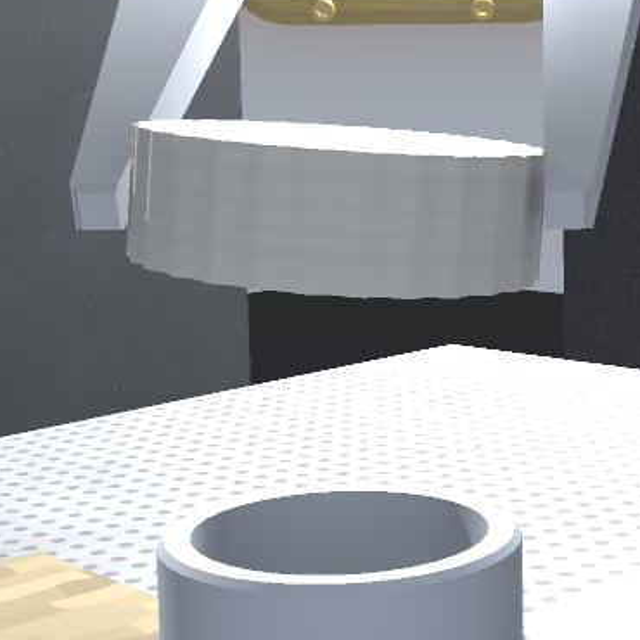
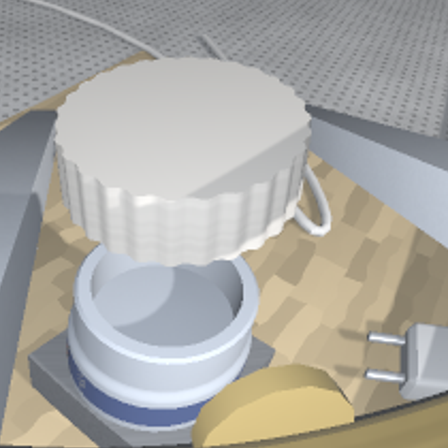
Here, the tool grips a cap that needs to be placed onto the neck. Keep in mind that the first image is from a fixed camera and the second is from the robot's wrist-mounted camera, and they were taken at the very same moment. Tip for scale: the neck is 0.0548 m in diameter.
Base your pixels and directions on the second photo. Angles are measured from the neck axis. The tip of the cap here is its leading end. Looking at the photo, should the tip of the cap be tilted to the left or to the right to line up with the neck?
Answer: To the left.
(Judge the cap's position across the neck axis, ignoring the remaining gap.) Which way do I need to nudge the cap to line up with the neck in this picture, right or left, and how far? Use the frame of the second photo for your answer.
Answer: Right, 1 mm
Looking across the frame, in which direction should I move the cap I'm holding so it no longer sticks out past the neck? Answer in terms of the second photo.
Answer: To the right.
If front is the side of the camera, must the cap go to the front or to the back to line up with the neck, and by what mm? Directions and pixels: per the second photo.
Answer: To the front, 1 mm.
